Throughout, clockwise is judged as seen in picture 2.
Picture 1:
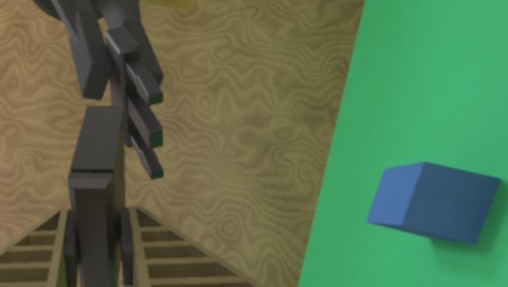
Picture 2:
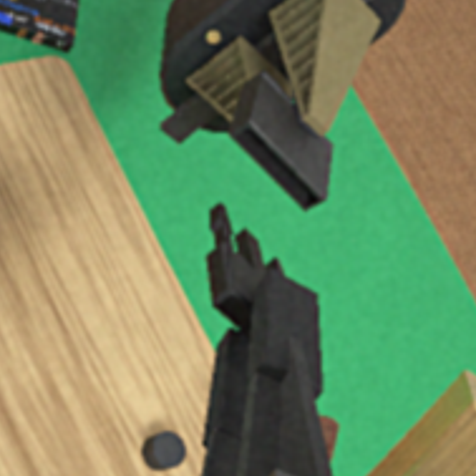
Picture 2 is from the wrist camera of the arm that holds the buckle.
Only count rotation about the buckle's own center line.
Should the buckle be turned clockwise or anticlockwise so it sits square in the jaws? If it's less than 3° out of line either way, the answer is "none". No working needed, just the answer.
Anticlockwise
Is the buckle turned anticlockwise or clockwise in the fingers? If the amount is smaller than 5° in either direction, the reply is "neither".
Clockwise
